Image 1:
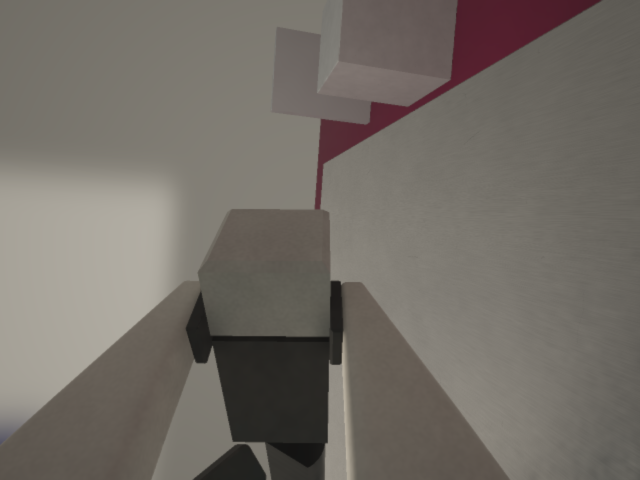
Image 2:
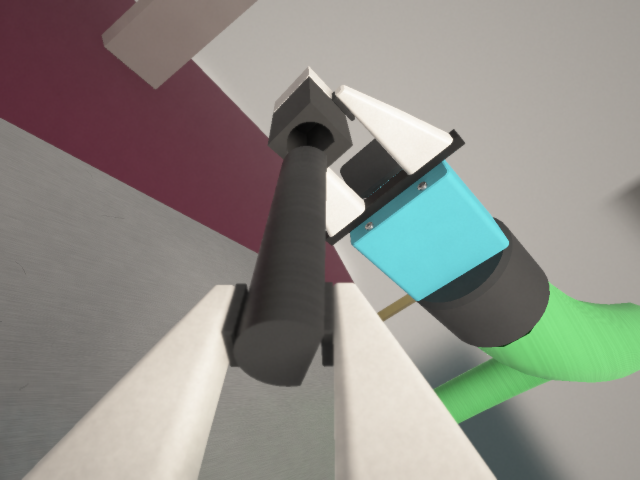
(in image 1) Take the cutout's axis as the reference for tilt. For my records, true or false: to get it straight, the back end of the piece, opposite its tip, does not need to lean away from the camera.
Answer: True
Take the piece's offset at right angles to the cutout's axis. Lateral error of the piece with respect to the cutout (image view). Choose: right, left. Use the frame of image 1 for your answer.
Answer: Right
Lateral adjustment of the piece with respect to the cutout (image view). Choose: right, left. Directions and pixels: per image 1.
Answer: Left
